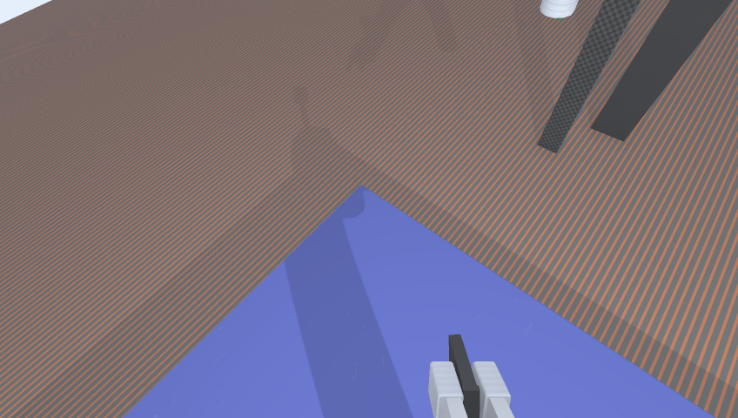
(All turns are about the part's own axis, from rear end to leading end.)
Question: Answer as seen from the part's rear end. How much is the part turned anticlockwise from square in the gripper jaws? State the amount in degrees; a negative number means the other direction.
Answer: +6
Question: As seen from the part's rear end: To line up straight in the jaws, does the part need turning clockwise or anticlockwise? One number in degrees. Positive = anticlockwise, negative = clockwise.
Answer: -6
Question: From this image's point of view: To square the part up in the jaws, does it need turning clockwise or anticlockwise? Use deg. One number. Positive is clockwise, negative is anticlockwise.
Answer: +6
